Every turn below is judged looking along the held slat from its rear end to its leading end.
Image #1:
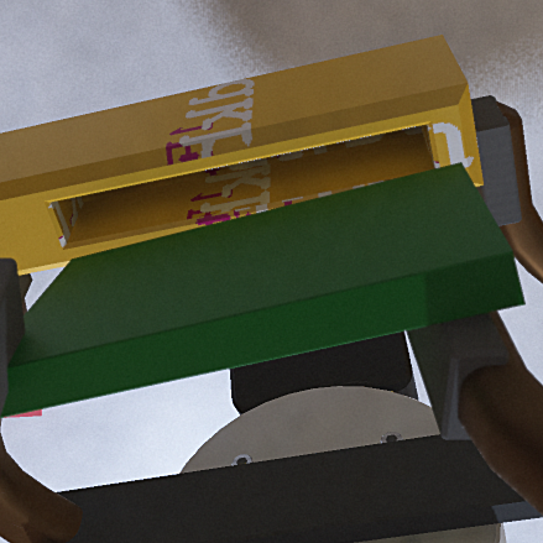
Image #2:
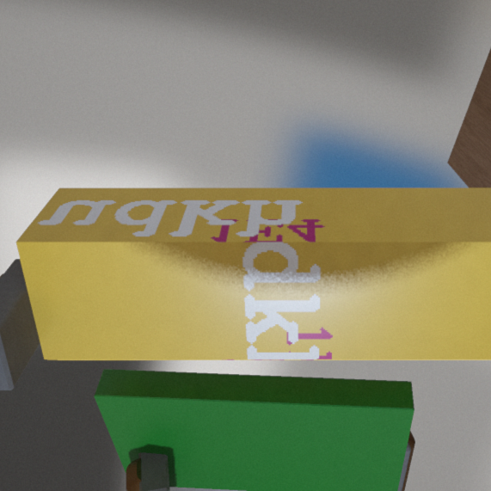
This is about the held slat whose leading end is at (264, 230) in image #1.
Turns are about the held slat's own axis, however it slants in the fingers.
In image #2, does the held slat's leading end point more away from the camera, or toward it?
toward
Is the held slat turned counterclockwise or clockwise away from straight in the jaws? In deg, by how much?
counterclockwise, 16 deg
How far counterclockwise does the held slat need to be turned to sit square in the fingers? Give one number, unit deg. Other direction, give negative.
-16
